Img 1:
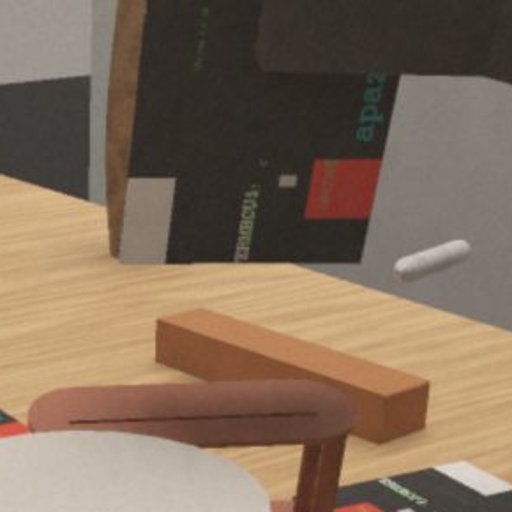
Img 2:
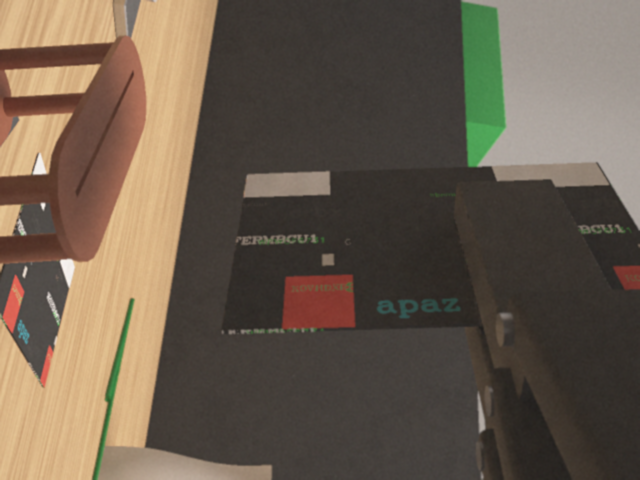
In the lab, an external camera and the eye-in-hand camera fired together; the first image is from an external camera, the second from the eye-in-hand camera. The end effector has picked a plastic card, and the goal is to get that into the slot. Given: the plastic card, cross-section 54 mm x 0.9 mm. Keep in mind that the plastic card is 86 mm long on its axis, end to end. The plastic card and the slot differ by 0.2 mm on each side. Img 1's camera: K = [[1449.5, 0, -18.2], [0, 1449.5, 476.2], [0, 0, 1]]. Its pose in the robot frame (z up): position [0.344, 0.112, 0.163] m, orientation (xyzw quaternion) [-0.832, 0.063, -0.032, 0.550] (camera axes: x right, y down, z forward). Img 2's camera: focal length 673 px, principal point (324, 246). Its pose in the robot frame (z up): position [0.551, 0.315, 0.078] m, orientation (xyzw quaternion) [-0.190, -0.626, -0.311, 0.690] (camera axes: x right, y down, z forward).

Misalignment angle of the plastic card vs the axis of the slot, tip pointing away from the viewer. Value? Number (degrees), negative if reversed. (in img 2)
2
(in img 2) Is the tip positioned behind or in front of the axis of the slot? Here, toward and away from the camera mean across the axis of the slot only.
behind
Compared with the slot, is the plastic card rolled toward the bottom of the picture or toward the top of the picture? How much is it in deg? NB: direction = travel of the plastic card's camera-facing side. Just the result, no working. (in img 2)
down, 1°
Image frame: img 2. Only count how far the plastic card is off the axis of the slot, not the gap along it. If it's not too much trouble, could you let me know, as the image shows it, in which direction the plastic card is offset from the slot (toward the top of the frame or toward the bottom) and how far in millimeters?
Toward the bottom of the frame, 26.7 mm
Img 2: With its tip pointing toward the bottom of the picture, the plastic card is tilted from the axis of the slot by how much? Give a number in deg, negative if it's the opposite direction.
-1
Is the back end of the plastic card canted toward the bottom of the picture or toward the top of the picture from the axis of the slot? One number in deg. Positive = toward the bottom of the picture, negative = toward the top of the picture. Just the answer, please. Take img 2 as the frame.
1
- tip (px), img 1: (240, 263)
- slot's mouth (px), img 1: (193, 418)
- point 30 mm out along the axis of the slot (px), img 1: (206, 296)
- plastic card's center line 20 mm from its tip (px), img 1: (253, 179)
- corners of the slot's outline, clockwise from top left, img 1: (72, 420), (312, 412), (313, 415), (73, 424)
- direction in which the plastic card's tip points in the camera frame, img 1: [-0.04, 0.81, 0.59]
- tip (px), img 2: (236, 242)
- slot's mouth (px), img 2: (109, 124)
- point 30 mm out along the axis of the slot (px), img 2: (252, 115)
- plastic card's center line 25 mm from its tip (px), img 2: (351, 239)
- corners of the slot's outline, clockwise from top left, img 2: (132, 71), (133, 76), (78, 194), (76, 188)
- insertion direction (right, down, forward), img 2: [-1.00, 0.06, 0.00]
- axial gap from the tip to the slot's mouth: 2.44 cm
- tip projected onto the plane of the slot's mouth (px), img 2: (123, 249)
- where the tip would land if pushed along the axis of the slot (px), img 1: (228, 358)
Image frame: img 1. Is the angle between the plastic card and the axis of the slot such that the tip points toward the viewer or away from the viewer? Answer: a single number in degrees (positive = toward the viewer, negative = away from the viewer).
1
